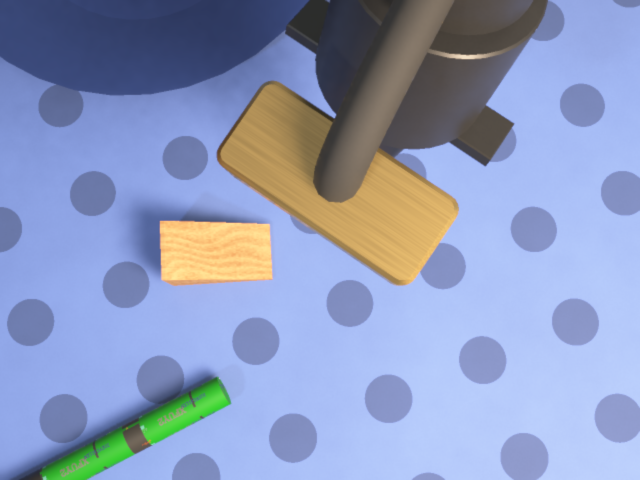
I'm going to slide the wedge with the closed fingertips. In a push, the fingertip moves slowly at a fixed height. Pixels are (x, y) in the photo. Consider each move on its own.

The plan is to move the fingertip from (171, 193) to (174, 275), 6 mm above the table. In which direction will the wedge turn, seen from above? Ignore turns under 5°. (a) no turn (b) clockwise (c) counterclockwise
c

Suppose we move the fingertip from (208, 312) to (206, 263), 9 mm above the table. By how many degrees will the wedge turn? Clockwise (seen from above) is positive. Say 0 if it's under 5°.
0

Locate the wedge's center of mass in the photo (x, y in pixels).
(205, 253)
